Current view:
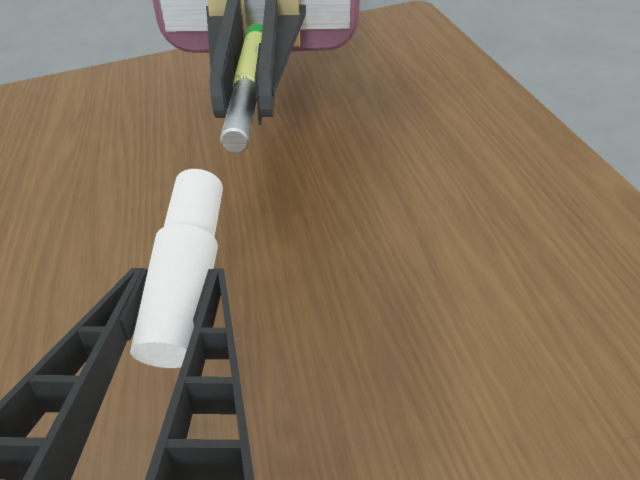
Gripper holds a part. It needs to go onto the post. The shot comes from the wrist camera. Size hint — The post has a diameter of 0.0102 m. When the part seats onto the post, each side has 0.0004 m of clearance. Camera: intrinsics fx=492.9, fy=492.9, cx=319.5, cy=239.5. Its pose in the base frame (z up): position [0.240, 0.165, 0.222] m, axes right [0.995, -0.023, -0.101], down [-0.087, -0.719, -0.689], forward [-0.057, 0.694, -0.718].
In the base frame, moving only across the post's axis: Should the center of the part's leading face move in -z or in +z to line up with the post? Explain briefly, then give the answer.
Move right ≈ 7.4 mm, along [0.90, -0.03, -0.43]
Move away from the camera ≈ -1.3 mm, along [-0.43, -0.07, -0.90]
z: 7.4 × -0.43 + -1.3 × -0.9 = -2.0 mm
Answer: -z

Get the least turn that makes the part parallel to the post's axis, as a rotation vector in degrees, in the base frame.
[-11, 0, 3]

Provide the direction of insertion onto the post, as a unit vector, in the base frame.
[0.00, 1.00, -0.08]

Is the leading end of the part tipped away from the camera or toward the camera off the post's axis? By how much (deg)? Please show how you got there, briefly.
If it were straight, the part would be seen about 37° from end-on
It's seen about 49° from end-on
Its tail end leans 49 - 37 = 12° away from the camera, so its leading end points toward the camera
Answer: 12° toward

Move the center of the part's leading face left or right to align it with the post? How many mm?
7.4 mm right

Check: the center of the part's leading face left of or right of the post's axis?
left
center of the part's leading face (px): (199, 184)
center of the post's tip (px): (234, 141)
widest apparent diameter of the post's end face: 25 px
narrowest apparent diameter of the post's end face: 21 px
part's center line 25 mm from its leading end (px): (185, 250)
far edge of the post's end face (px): (231, 151)
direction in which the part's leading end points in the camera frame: [0.01, -0.80, 0.60]
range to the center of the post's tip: 18.0 cm
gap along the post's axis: 27.8 mm
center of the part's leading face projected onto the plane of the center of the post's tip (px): (212, 138)
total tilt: 12°
